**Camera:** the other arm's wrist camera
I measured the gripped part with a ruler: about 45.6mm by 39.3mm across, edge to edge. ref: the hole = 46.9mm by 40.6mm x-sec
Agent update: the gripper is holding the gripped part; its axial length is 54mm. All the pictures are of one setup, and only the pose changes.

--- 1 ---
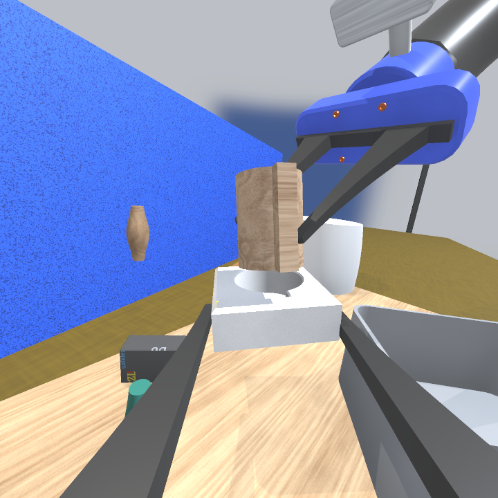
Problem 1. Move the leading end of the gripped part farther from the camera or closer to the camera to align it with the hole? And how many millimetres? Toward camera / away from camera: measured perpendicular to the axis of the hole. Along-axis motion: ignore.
3.6 mm closer
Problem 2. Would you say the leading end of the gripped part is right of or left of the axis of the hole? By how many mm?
1.8 mm right
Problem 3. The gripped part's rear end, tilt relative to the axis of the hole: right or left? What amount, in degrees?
1.7° left

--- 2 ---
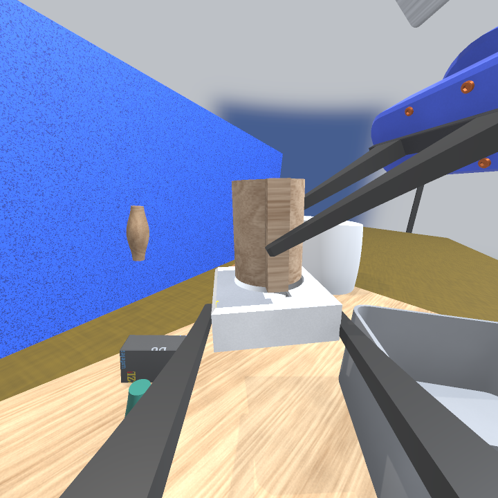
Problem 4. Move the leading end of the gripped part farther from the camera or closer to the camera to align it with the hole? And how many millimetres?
0.0 mm
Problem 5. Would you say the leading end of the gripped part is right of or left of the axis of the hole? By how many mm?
0.0 mm
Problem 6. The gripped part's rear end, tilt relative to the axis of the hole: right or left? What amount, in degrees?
0.0°
